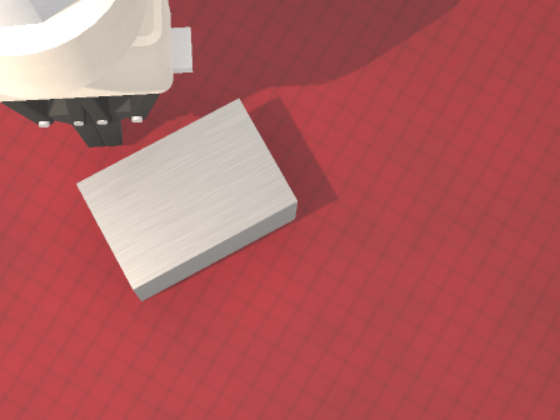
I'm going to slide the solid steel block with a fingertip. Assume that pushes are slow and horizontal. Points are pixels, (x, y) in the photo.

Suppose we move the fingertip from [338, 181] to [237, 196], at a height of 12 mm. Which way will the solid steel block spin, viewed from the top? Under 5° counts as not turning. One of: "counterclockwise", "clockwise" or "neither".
neither
